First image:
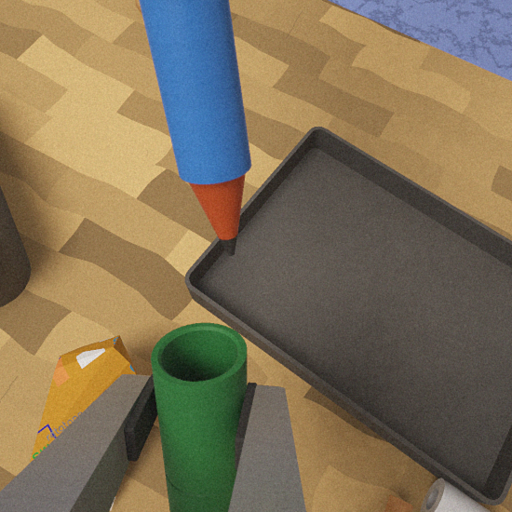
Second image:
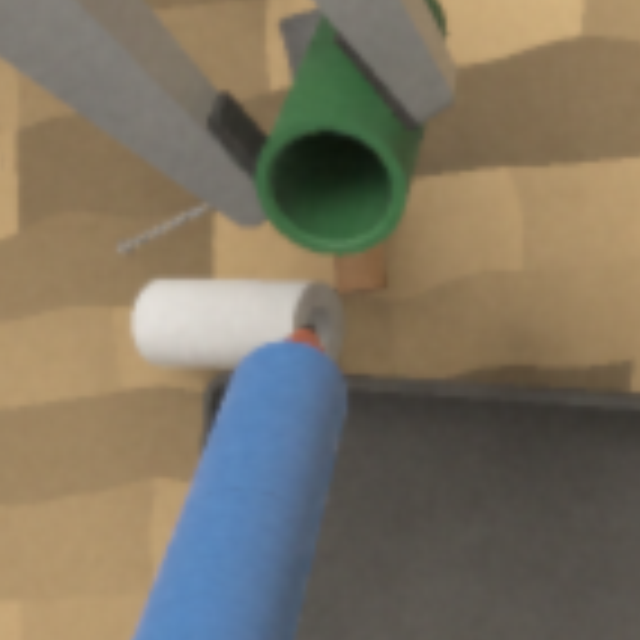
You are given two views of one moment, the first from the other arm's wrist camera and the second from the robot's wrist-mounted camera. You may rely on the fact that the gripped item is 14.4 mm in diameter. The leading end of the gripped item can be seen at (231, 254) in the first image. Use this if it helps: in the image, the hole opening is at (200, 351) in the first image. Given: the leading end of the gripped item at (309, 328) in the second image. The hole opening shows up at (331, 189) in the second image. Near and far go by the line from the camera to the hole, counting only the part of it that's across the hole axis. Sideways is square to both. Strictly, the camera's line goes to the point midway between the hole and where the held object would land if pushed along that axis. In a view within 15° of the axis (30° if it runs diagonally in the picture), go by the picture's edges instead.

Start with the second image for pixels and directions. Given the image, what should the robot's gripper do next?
Swing the gripped item's back end 8.5° further from the camera, pivoting on its leading end. Move the gripped item 3.0 mm to the left and 9.6 mm nearer to the camera. Then guide it straight in.
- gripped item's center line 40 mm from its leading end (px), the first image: (196, 65)
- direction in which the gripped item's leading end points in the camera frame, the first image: [0.08, 0.85, 0.53]
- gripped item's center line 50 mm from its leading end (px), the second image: (253, 513)
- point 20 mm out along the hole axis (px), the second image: (307, 257)
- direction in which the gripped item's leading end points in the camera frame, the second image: [-0.03, -0.43, 0.90]
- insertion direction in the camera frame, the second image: [0.02, -0.55, 0.83]
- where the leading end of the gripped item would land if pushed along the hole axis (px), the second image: (333, 251)
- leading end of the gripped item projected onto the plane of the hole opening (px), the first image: (232, 331)
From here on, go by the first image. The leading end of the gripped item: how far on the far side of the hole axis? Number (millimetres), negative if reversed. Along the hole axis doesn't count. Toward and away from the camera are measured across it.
6.4
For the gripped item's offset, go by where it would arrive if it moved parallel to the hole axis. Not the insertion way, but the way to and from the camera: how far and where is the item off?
6.4 mm too far from the camera
